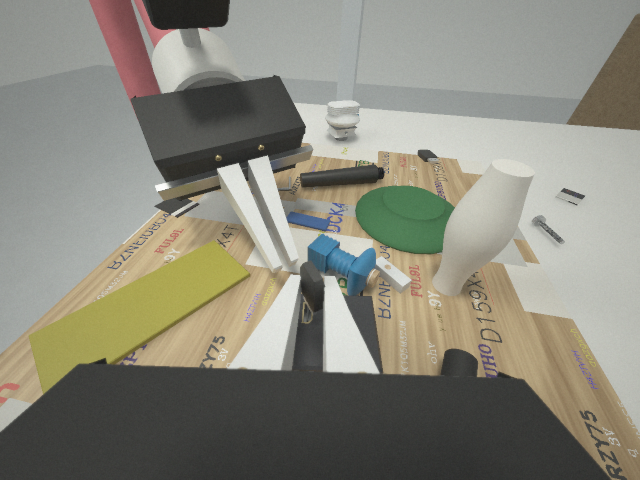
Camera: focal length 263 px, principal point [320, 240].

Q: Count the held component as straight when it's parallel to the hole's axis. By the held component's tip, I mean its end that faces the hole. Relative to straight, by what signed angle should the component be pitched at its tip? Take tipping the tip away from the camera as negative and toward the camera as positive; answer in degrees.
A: +3.3°
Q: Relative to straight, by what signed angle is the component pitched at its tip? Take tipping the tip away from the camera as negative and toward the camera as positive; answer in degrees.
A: -3.3°
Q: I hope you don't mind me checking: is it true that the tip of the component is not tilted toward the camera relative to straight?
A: Yes
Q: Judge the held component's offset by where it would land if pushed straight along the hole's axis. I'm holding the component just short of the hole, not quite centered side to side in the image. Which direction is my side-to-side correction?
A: Leftward.
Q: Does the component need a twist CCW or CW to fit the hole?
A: It needs a 29.6° twist CW.
